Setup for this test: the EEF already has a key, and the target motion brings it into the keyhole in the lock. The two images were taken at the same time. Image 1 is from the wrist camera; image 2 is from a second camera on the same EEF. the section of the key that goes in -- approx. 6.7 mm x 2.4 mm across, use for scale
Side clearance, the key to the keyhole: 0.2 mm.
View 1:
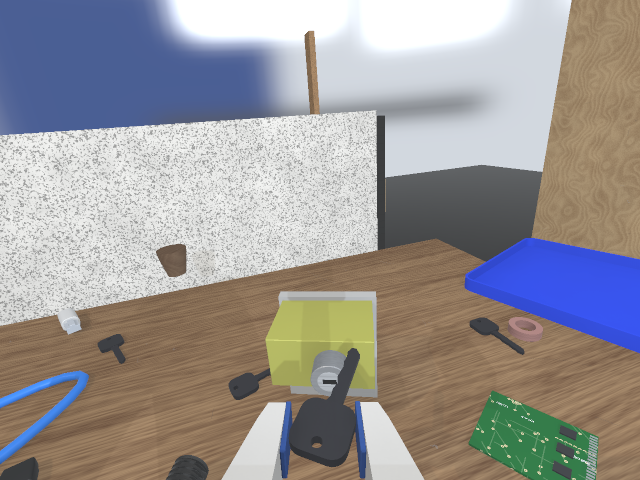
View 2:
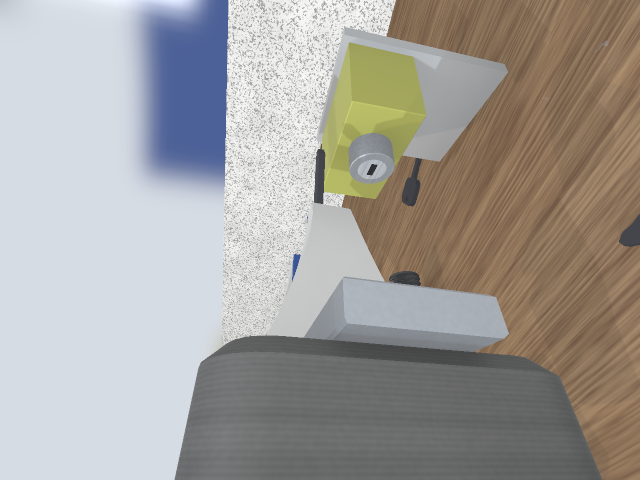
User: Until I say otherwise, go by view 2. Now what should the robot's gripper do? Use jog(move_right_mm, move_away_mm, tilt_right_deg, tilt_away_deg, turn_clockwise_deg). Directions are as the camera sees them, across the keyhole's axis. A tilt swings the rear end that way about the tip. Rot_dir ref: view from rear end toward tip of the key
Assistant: jog(20.8, 20.8, 3, -14, -3)
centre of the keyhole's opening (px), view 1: [329, 382]
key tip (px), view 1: [354, 350]
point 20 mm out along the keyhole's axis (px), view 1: [325, 416]
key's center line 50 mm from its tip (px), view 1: [313, 454]
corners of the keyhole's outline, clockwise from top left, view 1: [322, 379], [336, 380], [336, 384], [322, 383]
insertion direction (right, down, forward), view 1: [0.12, -0.35, 0.93]
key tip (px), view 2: [320, 150]
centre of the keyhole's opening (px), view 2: [372, 169]
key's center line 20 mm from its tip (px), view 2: [318, 199]
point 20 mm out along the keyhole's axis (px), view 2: [375, 206]
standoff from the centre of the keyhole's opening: 7.2 mm
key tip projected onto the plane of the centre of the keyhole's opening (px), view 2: [320, 137]
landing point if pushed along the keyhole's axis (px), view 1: [354, 340]

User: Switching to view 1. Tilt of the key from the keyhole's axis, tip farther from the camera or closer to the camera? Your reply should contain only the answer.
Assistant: closer

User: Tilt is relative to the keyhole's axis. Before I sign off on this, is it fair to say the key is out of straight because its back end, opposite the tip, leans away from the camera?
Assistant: Yes
